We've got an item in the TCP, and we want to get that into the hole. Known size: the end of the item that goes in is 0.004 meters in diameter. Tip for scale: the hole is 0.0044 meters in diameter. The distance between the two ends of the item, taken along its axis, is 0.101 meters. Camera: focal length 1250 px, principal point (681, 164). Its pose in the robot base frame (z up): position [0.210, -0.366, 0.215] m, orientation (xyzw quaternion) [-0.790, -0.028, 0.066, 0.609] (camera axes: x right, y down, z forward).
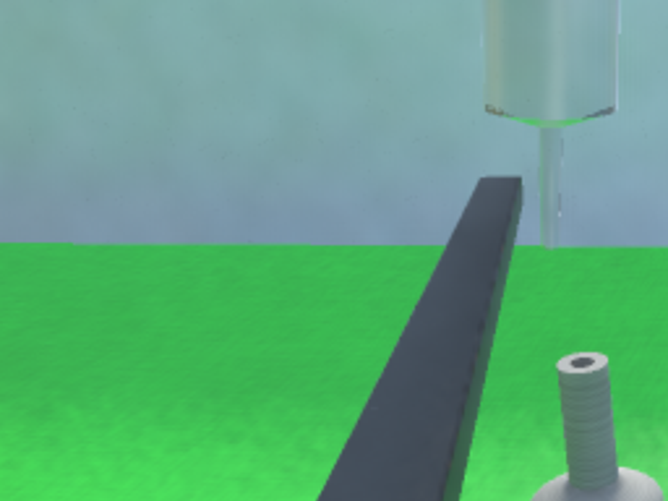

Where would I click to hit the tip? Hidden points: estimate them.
(549, 247)

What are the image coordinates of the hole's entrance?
(582, 362)

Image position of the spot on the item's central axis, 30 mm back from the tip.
(550, 71)

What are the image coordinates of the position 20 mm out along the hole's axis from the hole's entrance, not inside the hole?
(571, 252)

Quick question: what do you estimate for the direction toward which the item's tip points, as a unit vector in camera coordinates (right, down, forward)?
[-0.02, 0.98, 0.20]

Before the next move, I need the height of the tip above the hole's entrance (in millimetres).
20.6 mm

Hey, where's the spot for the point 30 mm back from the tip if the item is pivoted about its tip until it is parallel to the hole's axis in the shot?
(532, 72)

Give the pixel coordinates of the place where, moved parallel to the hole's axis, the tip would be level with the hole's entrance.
(561, 360)

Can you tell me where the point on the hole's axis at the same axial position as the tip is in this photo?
(571, 248)

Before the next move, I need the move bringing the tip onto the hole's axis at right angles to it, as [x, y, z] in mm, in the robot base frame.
[3.9, -1.0, 0.0]

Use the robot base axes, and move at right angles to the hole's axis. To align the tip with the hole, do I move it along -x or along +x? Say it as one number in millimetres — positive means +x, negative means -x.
3.9

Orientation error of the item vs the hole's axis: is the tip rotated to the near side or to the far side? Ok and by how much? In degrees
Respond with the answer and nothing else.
Near side, 2 degrees

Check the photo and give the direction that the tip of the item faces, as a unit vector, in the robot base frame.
[-0.09, -0.06, -0.99]

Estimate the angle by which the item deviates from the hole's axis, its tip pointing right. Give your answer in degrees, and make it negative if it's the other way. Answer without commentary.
-6

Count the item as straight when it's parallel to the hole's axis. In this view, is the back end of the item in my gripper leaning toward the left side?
No
